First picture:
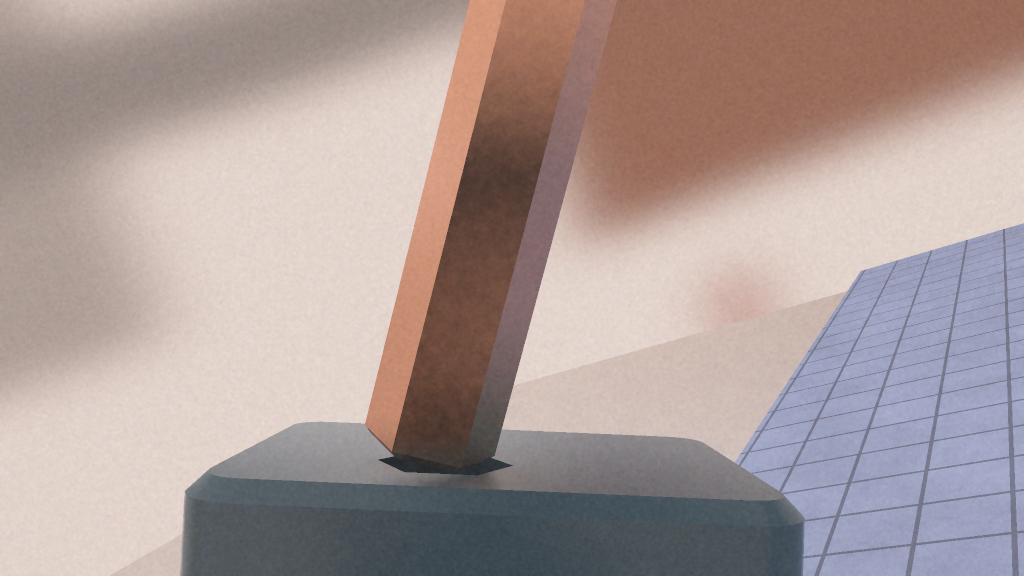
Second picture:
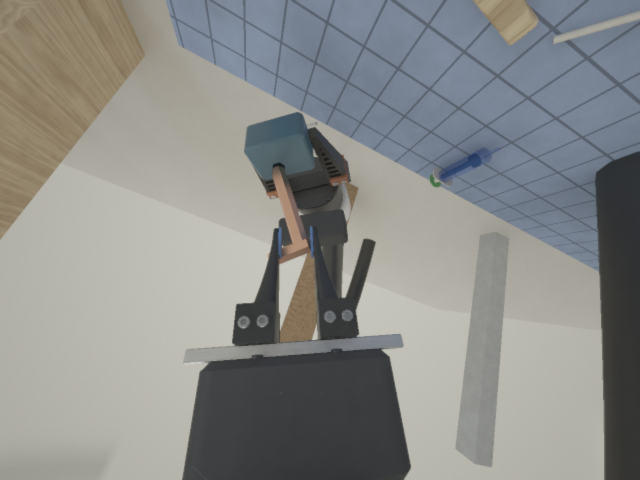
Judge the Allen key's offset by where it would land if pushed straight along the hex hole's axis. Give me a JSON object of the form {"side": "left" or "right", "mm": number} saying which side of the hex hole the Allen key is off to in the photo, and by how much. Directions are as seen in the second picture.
{"side": "left", "mm": 0.8}
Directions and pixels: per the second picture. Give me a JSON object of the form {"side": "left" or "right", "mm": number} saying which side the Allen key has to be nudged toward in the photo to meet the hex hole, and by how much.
{"side": "right", "mm": 0.8}
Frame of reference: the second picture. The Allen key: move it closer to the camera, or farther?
Closer
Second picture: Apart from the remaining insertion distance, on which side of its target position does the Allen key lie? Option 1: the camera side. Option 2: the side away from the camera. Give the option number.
2
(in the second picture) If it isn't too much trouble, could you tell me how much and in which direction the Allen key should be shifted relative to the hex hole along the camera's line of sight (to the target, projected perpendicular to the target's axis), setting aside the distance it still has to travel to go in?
1.2 mm toward the camera
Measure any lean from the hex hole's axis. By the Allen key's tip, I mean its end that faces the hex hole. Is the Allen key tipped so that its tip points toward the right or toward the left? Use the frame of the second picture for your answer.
Its tip points toward the left.
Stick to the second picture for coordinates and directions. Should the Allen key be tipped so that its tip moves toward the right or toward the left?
Its tip should move toward the right.
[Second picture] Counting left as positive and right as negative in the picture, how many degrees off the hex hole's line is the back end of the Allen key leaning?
-15°
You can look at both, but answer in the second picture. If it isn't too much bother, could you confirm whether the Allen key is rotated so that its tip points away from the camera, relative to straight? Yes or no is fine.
No
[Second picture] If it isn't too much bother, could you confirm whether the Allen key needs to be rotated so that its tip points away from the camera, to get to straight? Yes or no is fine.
Yes
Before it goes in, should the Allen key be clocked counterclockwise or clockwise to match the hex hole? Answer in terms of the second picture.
clockwise
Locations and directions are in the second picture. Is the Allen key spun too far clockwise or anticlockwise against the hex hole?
anticlockwise
